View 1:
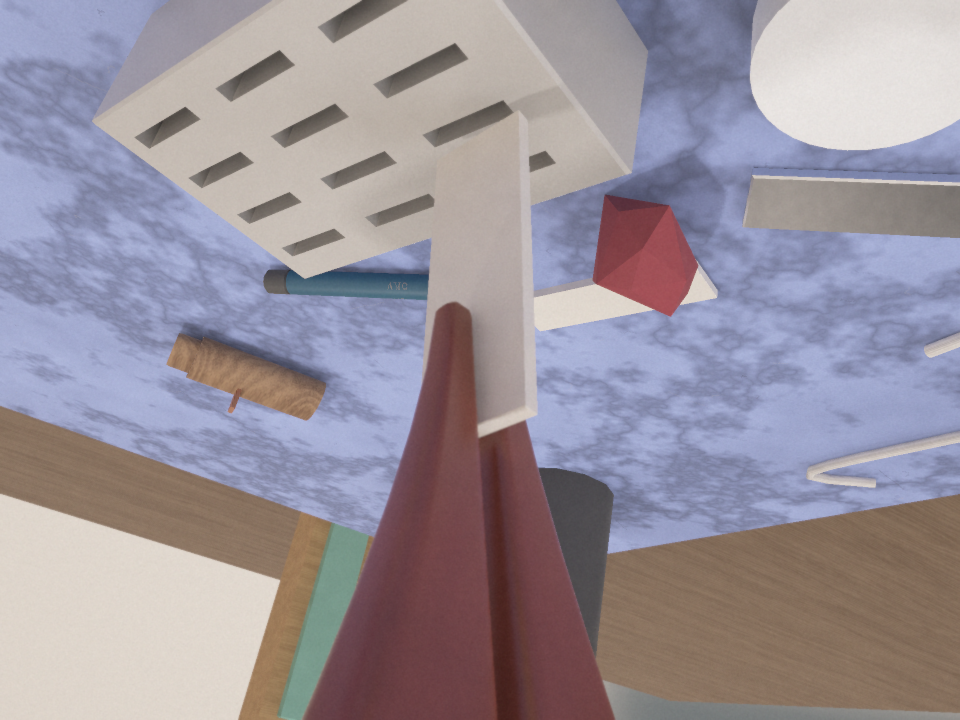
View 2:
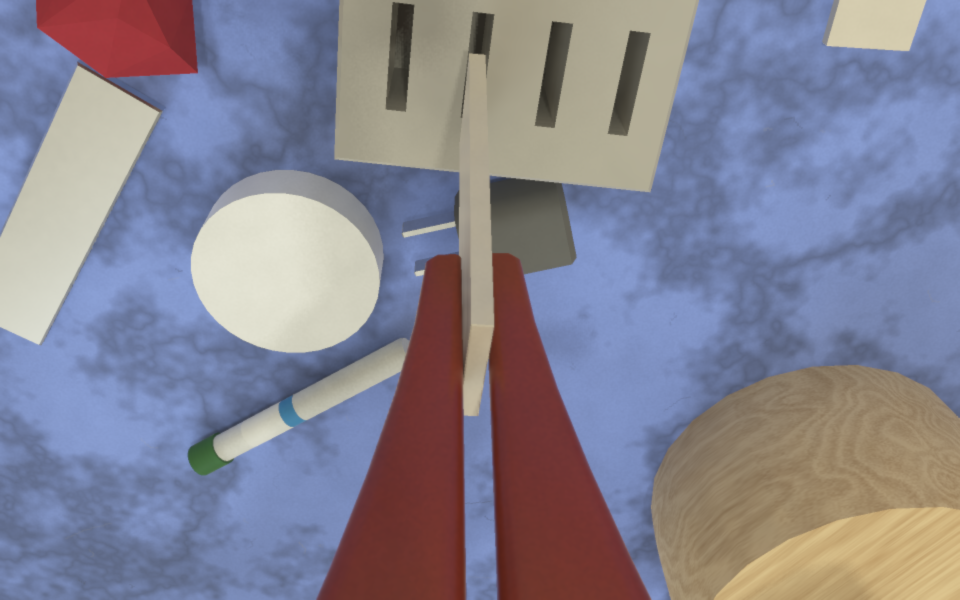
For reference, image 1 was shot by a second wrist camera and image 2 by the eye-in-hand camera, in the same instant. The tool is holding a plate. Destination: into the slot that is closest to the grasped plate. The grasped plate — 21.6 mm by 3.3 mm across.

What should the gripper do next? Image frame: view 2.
Tilt the plate's rear end 13 degrees toward the viewer, pivoting on its tip. Shift the plate 1.3 mm to the right and 4.8 mm toward the viewer. Then push it straight in.
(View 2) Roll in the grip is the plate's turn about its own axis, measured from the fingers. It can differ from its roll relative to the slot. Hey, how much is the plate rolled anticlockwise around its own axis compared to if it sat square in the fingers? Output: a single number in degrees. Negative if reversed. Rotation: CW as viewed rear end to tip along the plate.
-7
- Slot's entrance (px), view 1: (467, 124)
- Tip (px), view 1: (481, 140)
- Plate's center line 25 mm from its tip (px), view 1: (479, 222)
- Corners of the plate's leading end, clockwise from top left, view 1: (437, 159), (518, 109), (527, 119), (446, 169)
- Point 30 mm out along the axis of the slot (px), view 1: (438, 234)
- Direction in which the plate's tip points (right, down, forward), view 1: [0.01, -0.80, 0.60]
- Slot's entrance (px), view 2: (476, 67)
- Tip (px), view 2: (472, 100)
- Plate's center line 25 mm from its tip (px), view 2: (472, 174)
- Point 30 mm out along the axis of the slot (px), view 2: (479, 119)
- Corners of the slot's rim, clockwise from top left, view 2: (472, 11), (494, 14), (480, 120), (460, 117)
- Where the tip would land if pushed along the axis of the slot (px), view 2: (471, 90)
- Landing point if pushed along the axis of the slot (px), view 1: (486, 119)
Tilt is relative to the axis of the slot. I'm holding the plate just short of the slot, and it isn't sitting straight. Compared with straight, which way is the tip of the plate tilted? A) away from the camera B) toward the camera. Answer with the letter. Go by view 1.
A
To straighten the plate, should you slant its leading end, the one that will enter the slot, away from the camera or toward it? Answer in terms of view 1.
toward
